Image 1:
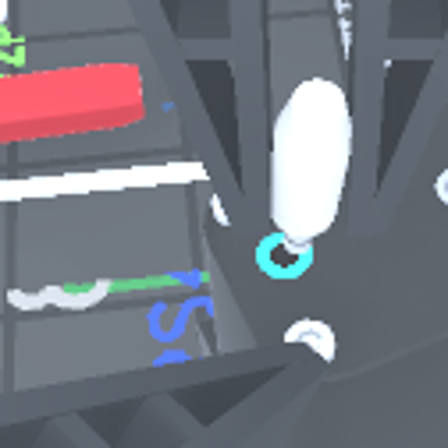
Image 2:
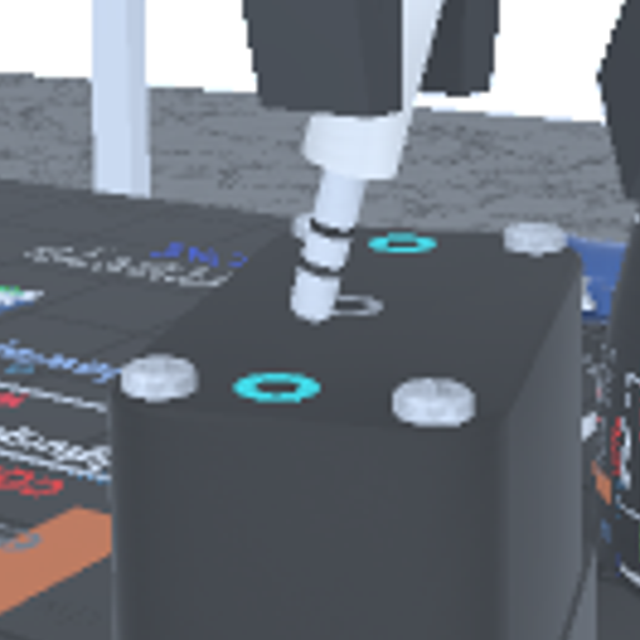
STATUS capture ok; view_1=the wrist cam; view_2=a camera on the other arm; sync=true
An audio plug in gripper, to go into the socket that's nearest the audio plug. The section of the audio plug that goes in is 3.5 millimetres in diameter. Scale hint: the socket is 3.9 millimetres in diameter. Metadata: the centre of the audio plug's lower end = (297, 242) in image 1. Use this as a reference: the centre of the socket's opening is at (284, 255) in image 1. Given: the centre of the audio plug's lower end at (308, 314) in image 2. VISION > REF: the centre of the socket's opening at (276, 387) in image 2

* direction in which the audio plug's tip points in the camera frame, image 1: [-0.05, 0.37, 0.93]
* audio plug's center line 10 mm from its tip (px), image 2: (337, 205)
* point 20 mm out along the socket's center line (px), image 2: (271, 154)
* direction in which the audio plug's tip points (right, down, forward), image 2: [-0.19, 0.93, 0.31]
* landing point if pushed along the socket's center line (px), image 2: (310, 387)
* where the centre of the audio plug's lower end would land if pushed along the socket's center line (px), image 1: (297, 269)

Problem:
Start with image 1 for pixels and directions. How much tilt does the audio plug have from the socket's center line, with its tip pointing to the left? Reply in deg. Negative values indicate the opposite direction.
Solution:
3

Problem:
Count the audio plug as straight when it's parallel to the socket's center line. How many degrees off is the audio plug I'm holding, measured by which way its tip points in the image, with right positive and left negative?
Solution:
-3°

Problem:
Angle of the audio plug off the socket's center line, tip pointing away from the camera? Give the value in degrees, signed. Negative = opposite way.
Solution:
16

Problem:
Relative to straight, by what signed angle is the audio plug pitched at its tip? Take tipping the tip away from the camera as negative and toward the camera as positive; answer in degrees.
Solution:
-16°

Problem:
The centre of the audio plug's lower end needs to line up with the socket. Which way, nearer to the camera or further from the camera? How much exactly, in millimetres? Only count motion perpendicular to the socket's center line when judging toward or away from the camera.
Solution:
further, 2 mm

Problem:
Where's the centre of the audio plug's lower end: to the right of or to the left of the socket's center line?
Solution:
right

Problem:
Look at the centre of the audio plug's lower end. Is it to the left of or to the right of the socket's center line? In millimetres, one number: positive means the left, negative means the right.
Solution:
-2

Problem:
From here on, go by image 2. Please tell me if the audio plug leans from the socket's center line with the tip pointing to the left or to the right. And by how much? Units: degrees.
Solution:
left, 14°

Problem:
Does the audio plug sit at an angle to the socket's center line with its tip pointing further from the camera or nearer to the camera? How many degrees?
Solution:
further, 8°

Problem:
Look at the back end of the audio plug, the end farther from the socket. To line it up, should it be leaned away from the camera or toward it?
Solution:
Away
